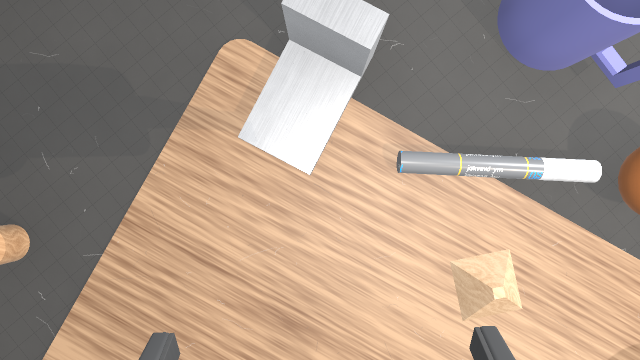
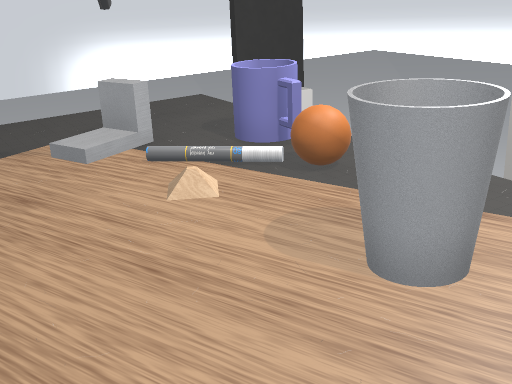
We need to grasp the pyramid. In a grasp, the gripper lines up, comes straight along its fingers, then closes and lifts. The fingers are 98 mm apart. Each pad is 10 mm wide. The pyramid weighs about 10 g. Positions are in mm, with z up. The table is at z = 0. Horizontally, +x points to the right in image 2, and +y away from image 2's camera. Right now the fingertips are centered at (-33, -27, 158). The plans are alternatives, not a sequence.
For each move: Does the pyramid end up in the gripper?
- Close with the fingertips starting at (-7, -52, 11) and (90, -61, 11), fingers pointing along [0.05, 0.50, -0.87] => No.
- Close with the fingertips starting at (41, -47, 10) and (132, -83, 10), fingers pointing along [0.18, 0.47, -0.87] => No.
